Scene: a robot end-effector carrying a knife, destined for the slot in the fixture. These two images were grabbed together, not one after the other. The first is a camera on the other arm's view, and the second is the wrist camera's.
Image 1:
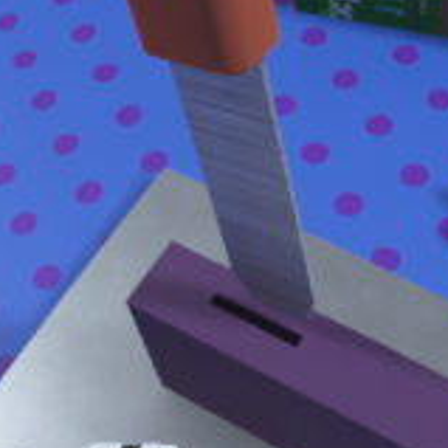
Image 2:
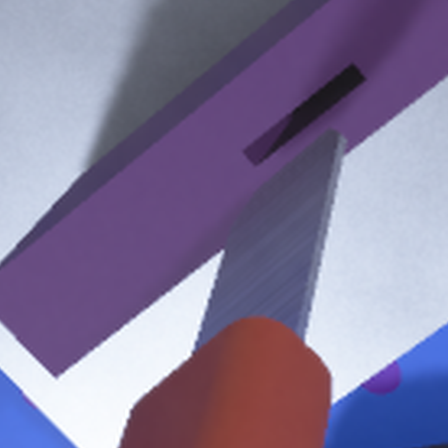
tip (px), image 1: [280, 308]
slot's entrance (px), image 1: [255, 319]
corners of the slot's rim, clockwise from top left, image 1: [216, 292], [303, 336], [296, 347], [209, 303]
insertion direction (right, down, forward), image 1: [0.03, 0.39, 0.92]
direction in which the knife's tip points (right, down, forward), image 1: [0.12, 0.54, 0.83]
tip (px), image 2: [294, 160]
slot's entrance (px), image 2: [303, 115]
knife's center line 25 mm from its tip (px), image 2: [274, 235]
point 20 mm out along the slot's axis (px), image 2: [259, 175]
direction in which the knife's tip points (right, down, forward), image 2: [0.00, -0.42, 0.91]
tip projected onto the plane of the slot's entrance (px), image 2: [300, 152]
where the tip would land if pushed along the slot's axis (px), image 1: [281, 314]
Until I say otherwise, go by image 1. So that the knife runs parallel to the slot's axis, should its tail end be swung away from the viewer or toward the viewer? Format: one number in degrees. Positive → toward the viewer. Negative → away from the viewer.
10.5
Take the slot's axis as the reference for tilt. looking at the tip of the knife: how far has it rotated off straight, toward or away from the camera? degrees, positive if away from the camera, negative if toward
-10.5°
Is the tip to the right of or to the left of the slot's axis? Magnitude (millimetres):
6 mm right
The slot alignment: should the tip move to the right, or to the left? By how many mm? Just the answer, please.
6 mm left
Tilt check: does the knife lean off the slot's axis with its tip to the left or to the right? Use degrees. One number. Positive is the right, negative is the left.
2.8
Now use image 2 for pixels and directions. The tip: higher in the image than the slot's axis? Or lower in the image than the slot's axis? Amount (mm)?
6 mm lower
